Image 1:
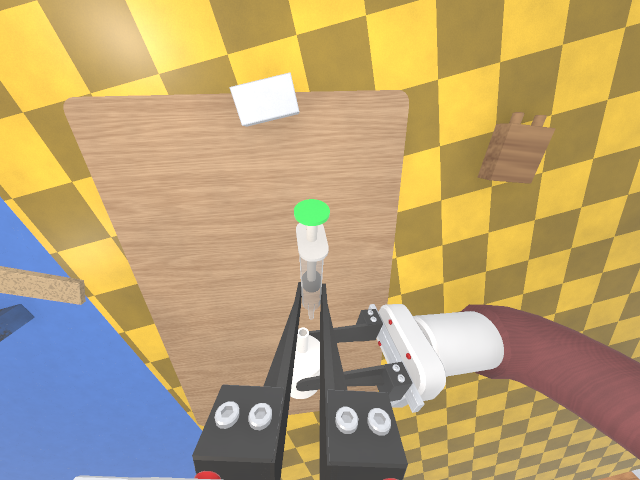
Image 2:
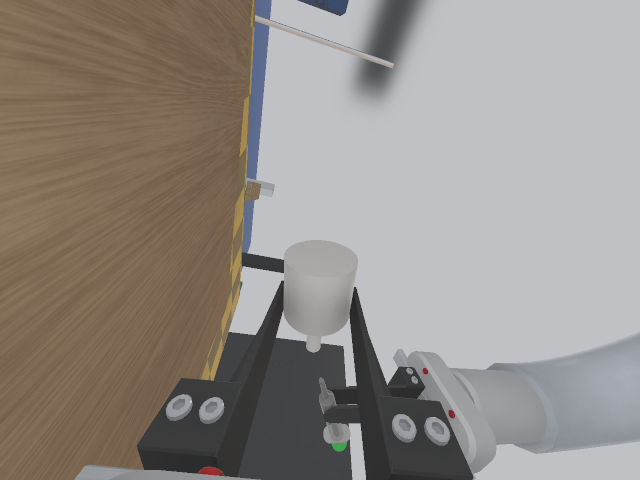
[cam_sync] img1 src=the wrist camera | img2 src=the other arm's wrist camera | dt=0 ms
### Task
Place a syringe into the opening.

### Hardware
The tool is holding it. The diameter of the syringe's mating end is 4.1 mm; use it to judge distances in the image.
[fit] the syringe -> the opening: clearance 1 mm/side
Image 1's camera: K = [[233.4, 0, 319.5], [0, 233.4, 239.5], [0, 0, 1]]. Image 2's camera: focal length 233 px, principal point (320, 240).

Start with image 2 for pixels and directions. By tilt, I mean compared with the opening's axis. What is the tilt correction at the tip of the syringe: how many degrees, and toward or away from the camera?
5.4° away from the camera

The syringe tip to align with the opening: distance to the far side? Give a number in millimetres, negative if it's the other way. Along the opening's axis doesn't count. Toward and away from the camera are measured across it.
+4

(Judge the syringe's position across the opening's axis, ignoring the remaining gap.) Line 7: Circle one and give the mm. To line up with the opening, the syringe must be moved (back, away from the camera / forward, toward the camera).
Back, away from the camera, 4 mm
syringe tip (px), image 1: (311, 317)
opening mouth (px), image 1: (302, 332)
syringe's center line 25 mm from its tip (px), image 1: (311, 299)
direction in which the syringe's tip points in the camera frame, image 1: [-0.03, 0.67, 0.75]
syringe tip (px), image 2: (321, 380)
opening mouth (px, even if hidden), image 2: (313, 346)
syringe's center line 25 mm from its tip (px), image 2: (327, 399)
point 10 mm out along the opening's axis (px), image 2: (312, 357)
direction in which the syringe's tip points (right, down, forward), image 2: [-0.17, -0.86, -0.49]
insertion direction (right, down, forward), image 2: [0.07, -0.90, -0.43]
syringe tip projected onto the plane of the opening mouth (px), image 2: (324, 352)
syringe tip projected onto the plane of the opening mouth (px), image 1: (309, 340)

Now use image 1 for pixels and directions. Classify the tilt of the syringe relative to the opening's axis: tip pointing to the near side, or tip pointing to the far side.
far side

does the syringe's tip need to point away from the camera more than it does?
no
